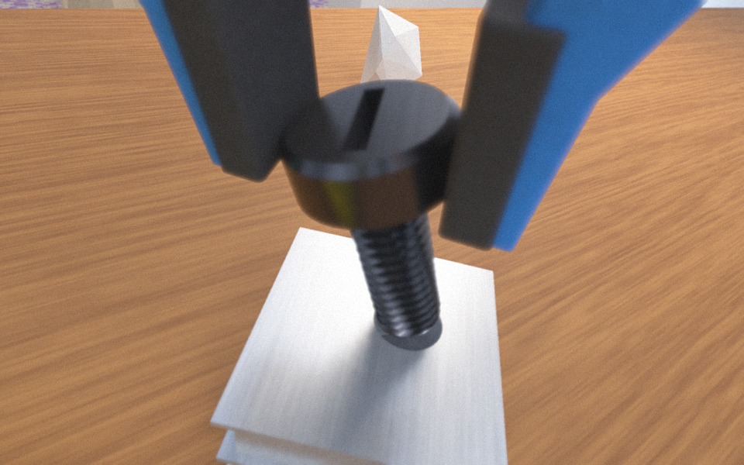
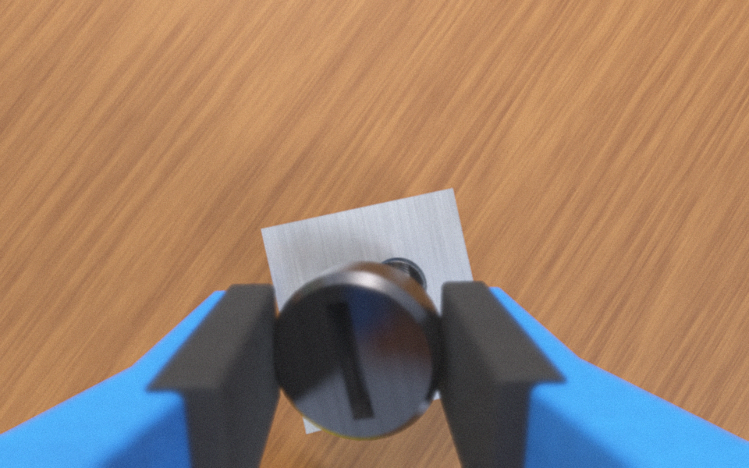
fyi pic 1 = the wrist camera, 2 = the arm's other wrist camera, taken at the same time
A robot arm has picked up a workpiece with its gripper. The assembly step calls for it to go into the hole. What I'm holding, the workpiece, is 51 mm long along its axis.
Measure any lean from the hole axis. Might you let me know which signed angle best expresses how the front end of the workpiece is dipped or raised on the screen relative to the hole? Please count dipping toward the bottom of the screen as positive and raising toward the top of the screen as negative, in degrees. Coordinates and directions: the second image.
-8°

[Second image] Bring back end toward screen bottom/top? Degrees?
Toward screen top, 8°

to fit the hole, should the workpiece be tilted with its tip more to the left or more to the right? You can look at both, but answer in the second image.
left

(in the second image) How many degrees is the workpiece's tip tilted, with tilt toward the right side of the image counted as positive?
18°
